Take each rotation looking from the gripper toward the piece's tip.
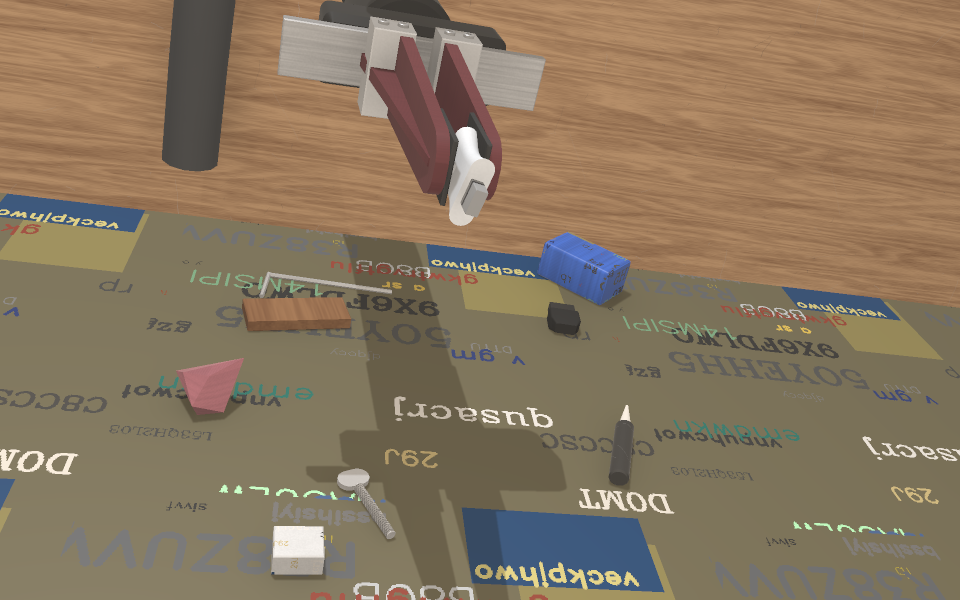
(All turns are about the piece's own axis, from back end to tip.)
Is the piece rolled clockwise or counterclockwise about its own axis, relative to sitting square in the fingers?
counterclockwise

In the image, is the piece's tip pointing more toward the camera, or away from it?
toward
